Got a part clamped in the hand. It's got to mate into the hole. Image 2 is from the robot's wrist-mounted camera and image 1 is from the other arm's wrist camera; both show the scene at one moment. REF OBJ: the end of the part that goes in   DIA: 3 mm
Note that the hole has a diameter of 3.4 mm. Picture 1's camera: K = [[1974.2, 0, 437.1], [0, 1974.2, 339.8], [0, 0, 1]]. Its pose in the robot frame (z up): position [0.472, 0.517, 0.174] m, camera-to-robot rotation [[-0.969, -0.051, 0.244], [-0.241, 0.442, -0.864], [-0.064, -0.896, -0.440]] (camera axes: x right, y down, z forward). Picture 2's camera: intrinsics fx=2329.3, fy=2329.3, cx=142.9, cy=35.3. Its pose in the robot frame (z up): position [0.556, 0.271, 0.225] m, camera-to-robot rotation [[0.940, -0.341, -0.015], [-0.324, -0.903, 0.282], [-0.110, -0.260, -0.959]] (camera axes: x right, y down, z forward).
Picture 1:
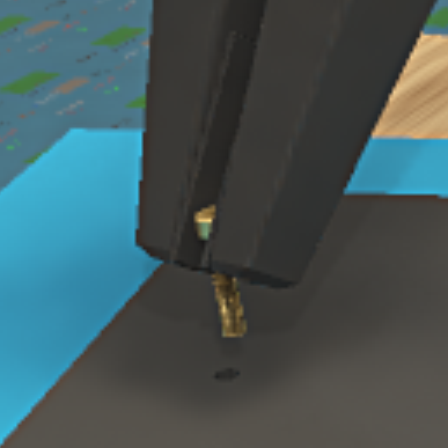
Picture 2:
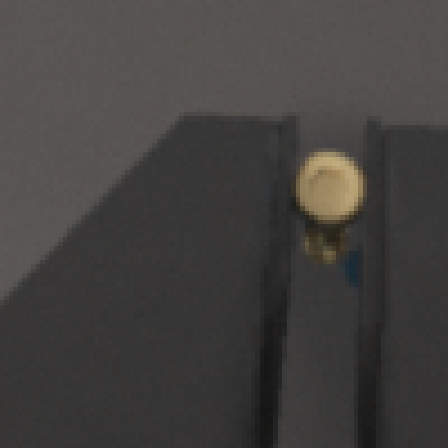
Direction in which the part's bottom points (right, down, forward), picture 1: [0.12, 0.89, 0.44]
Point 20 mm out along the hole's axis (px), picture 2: (360, 215)
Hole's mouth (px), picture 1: (227, 374)
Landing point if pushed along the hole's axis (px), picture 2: (329, 261)
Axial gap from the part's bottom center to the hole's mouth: 7.1 mm
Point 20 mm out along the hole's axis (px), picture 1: (209, 237)
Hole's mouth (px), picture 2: (366, 267)
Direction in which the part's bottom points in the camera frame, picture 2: [0.06, 0.30, 0.95]
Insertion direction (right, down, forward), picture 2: [0.11, 0.26, 0.96]
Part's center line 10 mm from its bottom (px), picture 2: (327, 212)

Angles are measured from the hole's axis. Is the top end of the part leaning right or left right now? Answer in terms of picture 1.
Left

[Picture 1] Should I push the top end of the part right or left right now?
Right

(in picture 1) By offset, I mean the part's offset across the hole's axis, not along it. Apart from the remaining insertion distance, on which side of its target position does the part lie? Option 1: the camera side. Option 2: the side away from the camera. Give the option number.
1
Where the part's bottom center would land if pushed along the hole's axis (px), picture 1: (240, 380)
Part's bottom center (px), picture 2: (326, 244)
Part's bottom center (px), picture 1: (234, 332)

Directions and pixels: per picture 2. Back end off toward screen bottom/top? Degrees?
Toward screen top, 2°

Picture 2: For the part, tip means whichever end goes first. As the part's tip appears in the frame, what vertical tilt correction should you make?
Tip tilted up
